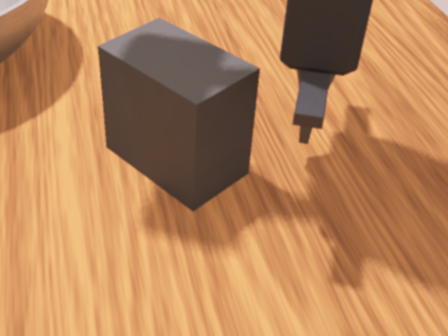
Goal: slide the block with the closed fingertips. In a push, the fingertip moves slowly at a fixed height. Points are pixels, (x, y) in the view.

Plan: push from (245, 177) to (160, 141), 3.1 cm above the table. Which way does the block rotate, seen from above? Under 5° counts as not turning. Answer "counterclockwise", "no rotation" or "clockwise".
clockwise
